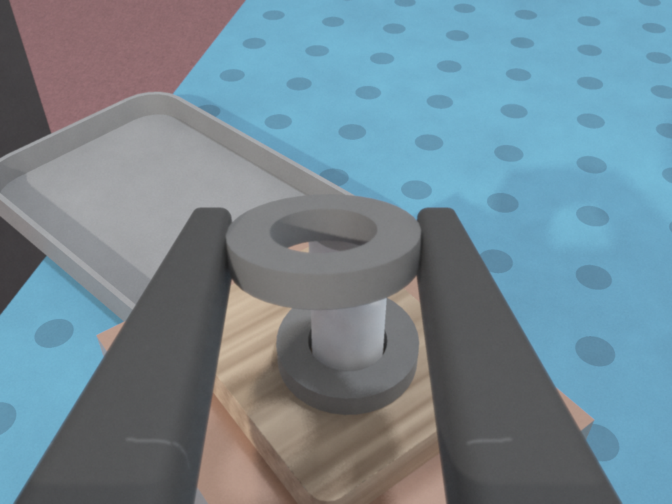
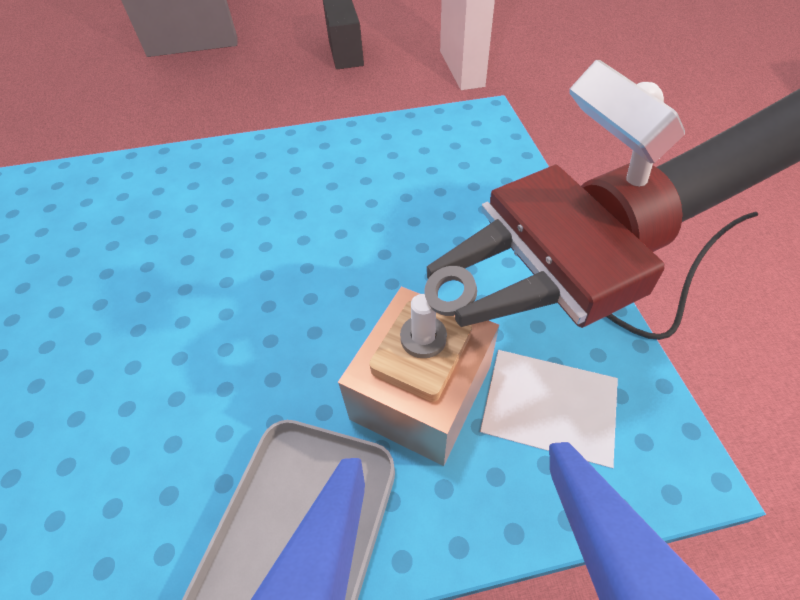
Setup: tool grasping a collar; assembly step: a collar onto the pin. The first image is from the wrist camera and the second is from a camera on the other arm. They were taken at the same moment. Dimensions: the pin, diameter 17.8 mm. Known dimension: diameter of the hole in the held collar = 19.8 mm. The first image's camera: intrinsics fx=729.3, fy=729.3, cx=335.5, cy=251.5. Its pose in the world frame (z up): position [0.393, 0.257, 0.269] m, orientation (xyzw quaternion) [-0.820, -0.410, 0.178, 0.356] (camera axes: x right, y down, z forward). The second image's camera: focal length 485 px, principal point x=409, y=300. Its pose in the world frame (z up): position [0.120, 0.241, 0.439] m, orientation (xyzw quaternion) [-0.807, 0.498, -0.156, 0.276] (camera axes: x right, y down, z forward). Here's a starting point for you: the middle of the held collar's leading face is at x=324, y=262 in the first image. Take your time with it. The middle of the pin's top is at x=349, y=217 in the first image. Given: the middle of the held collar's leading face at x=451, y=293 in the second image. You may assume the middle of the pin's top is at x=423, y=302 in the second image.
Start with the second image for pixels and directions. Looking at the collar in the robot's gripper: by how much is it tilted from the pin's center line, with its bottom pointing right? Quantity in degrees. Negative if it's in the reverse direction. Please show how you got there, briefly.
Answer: Bottom at x=451, y=293
10 mm back along its center line: x=448, y=286
If it were straight, that would be at x=452, y=283
The difference has a component of 3.7 px left
At about 1.49 px/mm, that's 3.7 / 1.49 = 2.5 mm
Its rear end leans asin(2.5 / 10) = 14° that way, so its bottom points right
So: 14
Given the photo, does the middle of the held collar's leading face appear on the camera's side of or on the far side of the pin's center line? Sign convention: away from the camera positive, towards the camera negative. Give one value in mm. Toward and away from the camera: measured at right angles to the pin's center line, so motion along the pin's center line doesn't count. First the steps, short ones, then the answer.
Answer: The second image: bottom at x=451, y=293, pin at x=423, y=302
The first image: bottom at x=324, y=262, pin at x=349, y=217
Let g be the gap along the axis, d the offset away from the second image's camera, and s the offset to the right in the second image
s ≈ 19.2 mm
In the second image it looks 6.6 mm out along the axis: 0.6 g + 0.8 d - 0.04 s = 6.6
In the first image it looks -8.5 mm out along the axis: 0.76 g - 0.31 d - 0.57 s = -8.5
Solving: g = 5.3 mm, d = 5.2 mm
So: 5.2
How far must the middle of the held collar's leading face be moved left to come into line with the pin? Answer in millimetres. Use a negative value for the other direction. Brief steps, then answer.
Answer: Bottom at x=451, y=293, pin at x=423, y=302
Gap along the axis ≈ 5.3 mm
Pushed straight on, it lands at x=451, y=297
Its miss has a component of 27.7 px right
Scale that way ≈ 1.44 px/mm
Offset = 27.7 / 1.44 = 19.2 mm
So: 19.2
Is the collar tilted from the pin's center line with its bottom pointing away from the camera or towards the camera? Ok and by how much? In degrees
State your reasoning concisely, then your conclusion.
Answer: Bottom at x=451, y=293
10 mm back along its center line: x=448, y=286
If it were straight, that would be at x=452, y=283
The difference has a component of 1.9 px towards the camera
At about 1.16 px/mm, that's 1.9 / 1.16 = 1.6 mm
Its rear end leans asin(1.6 / 10) = 9° that way, so its bottom points away from the camera
So: Away, 9 deg
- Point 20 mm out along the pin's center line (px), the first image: x=351, y=138
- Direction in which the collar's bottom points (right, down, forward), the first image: [0.02, 0.90, 0.43]
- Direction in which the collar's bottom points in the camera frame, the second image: [0.28, 0.45, 0.85]
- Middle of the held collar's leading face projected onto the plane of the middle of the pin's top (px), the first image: x=324, y=282
